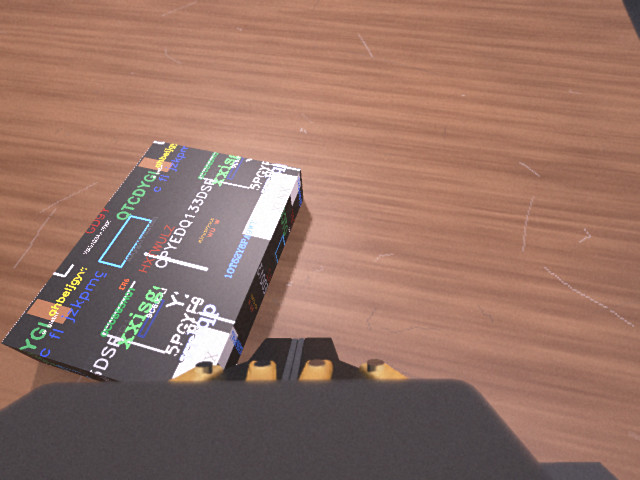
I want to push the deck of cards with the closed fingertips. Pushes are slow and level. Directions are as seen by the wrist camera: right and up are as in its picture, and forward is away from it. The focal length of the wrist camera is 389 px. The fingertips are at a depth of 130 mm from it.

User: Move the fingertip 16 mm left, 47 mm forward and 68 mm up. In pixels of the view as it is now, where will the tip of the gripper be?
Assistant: [269, 174]

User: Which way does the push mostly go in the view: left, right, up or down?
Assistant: up

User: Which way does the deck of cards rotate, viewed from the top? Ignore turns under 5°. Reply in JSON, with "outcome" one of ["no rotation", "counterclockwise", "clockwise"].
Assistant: {"outcome": "counterclockwise"}
